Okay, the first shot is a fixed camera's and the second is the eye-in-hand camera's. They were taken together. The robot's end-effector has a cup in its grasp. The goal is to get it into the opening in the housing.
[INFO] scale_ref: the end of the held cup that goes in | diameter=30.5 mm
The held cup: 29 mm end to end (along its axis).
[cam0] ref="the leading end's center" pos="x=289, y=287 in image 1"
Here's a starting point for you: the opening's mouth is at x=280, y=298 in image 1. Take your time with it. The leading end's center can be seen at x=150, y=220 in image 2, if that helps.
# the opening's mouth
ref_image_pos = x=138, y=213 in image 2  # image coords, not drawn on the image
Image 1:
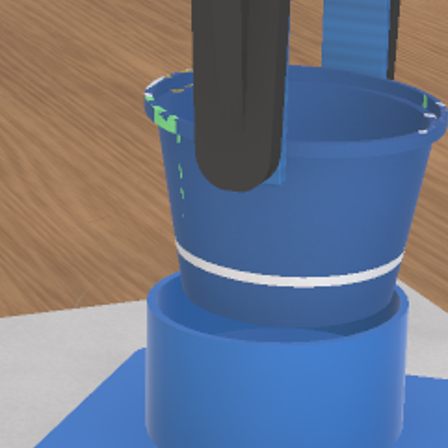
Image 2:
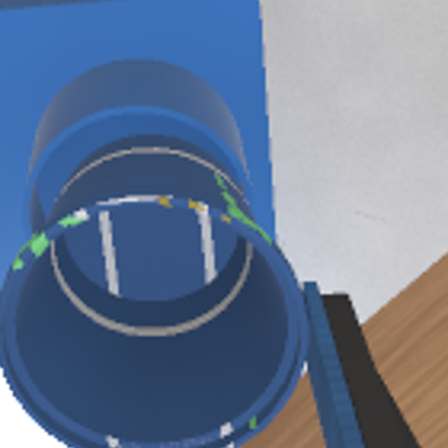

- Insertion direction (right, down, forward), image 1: [-0.09, 0.95, 0.29]
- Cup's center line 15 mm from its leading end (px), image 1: x=294, y=192
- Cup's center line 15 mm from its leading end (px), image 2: x=151, y=275
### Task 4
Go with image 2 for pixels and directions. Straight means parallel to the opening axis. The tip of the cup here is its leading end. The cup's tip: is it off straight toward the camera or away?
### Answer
Toward, by 1.8°.
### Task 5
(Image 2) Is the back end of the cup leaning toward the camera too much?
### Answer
No
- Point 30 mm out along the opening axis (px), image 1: x=285, y=101
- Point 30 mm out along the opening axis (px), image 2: x=138, y=328
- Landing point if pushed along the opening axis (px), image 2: x=150, y=217
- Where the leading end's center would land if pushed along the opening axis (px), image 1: x=288, y=294
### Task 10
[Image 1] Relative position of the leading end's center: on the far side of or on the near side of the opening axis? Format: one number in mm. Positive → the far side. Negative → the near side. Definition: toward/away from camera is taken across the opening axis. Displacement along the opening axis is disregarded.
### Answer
1.7
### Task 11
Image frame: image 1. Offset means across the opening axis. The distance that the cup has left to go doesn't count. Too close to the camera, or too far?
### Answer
Too far.
